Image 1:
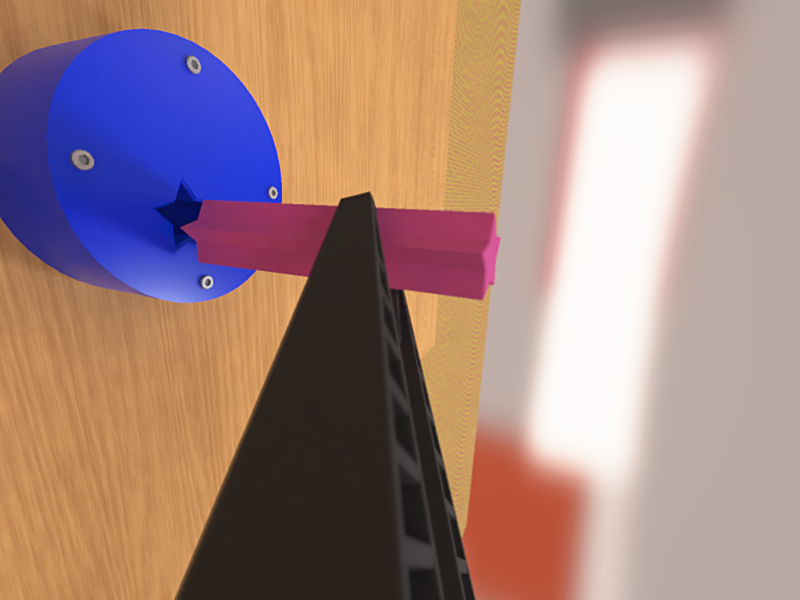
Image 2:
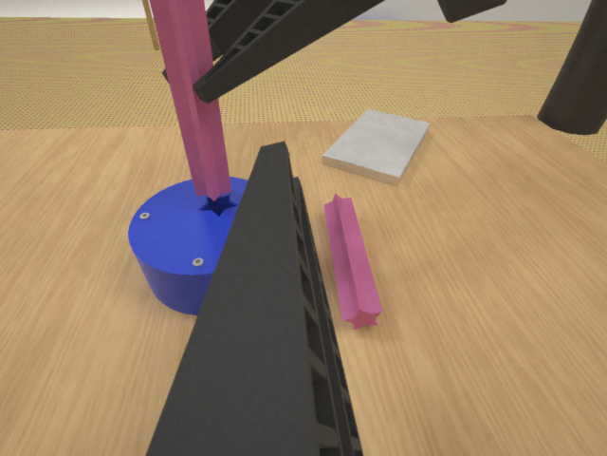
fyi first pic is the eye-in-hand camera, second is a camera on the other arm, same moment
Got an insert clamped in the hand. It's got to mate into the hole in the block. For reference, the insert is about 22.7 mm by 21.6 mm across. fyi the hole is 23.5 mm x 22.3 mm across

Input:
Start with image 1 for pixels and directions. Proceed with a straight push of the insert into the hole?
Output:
No. Move the insert 5 mm toward the top of the picture and 3 mm toward the viewer. Then guide it straight in.
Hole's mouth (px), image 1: (189, 216)
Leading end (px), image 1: (208, 232)
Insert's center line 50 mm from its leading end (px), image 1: (319, 242)
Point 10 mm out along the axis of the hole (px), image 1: (208, 218)
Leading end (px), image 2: (213, 190)
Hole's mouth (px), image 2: (218, 203)
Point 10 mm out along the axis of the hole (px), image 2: (216, 191)
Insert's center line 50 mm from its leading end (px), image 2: (200, 117)
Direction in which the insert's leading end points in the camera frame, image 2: [-0.03, 0.73, 0.68]
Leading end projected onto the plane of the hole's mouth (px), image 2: (215, 198)
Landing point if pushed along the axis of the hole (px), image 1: (196, 231)
